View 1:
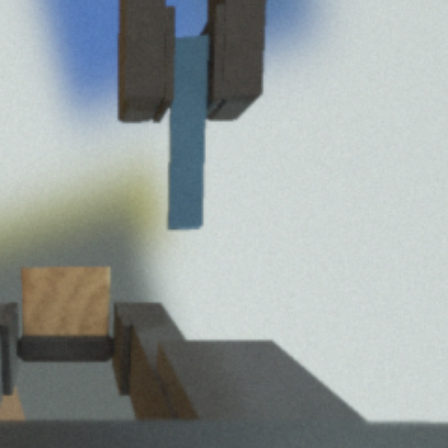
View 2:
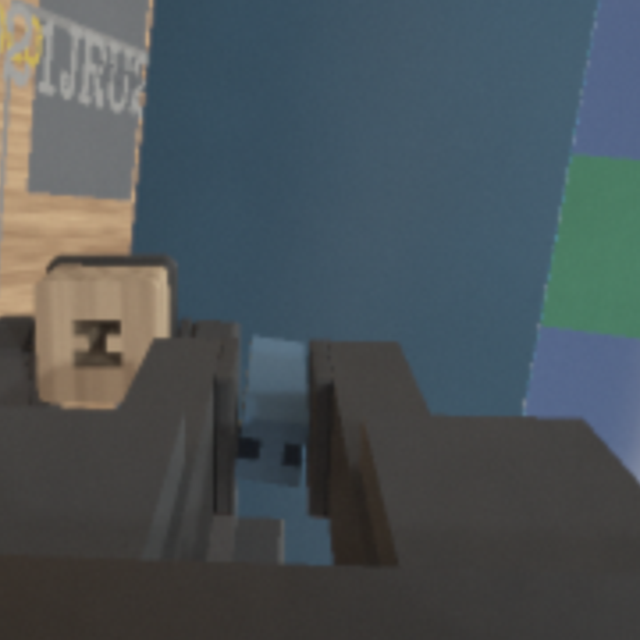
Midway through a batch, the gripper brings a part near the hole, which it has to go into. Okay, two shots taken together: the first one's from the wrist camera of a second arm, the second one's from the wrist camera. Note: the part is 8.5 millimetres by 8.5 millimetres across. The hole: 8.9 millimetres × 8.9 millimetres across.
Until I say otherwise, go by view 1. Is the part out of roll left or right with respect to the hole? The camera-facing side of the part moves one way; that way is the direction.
Left
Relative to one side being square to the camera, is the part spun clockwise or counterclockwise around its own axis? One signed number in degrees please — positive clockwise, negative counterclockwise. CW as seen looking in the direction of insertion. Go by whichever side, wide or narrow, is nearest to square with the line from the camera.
-5
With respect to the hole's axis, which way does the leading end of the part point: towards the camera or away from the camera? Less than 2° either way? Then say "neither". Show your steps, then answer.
Leading end at [184, 228]
30 mm back along its center line: [187, 109]
If it were straight, that would be at [187, 109]
The difference has a component of 0.0 px towards the camera
At about 1.32 px/mm, that's 0.0 / 1.32 = 0.0 mm
Its back end leans asin(0.0 / 30) = 0° that way
Final answer: neither
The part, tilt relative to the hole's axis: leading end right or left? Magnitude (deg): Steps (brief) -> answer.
Leading end at [184, 228]
30 mm back along its center line: [187, 109]
If it were straight, that would be at [187, 109]
The difference has a component of 0.0 px right
At about 3.99 px/mm, that's 0.0 / 3.99 = 0.0 mm
Its back end leans asin(0.0 / 30) = 0° that way
Final answer: 0°
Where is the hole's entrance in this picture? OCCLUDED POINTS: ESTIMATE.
[65, 269]
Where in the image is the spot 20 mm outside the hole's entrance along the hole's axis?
[64, 193]
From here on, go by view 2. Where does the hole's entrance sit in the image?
[97, 343]
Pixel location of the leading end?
[273, 364]
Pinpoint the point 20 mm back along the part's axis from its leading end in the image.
[272, 396]
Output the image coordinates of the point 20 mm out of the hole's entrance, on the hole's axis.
[77, 372]
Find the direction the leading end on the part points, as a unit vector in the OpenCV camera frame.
[0.09, -0.33, 0.94]
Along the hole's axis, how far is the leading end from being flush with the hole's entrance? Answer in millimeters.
10.3 mm
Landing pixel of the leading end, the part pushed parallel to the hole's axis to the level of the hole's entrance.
[274, 349]
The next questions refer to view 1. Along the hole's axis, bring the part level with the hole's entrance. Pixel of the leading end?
[183, 267]
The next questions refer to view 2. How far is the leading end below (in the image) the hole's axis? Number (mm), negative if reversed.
0.4
